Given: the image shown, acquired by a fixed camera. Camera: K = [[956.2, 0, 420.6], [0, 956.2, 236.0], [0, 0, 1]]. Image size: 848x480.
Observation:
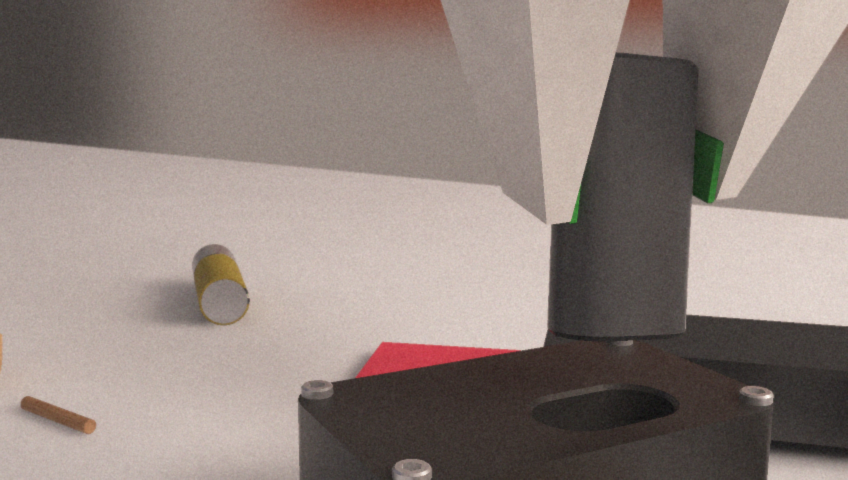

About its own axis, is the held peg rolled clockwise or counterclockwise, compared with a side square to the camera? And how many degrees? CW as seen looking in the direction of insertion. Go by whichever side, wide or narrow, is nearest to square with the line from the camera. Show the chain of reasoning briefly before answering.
Across its lower end, its midline runs from [559, 336] to [670, 332]
Square to the camera, that would run from [549, 330] to [685, 338]
So it's rolled about 36° counterclockwise
So: Counterclockwise, 36 degrees
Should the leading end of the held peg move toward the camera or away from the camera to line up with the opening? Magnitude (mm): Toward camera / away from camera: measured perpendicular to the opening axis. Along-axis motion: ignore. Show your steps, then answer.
Lower end at [616, 334], opening at [603, 405]
Gap along the axis ≈ 13.7 mm
Pushed straight in, it lands at [613, 394]
Its miss has a component of 11.6 px away from the camera
Scale that way ≈ 1.66 px/mm
Offset = 11.6 / 1.66 = 7.0 mm
So: Toward, 7.0 mm
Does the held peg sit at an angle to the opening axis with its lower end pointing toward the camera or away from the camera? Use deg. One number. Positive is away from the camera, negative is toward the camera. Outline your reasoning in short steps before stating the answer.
If it were straight, the held peg would be seen about 73° from end-on
It's seen about 82° from end-on
Its top leans 82 - 73 = 9° away from the camera, so its lower end points toward the camera
So: -9
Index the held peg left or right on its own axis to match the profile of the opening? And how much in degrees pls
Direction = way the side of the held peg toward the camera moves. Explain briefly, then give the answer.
Across its lower end, its midline runs from [559, 336] to [670, 332]
Matched to the opening, that would run from [561, 337] to [667, 331]
So it's rolled about 3° left
So: Right, 3 degrees
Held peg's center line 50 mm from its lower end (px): [626, 100]
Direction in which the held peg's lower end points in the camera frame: [-0.03, 1.00, 0.06]
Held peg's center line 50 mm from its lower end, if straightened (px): [626, 99]
